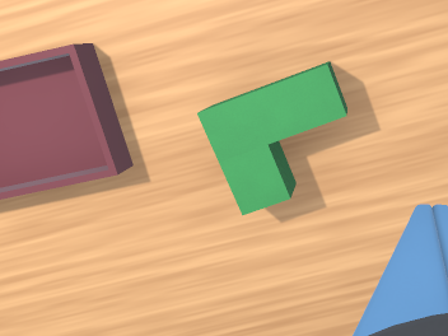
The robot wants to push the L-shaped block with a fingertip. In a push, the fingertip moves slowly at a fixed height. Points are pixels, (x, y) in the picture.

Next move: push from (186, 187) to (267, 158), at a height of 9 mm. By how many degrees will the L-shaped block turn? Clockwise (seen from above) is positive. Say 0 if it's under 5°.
-26
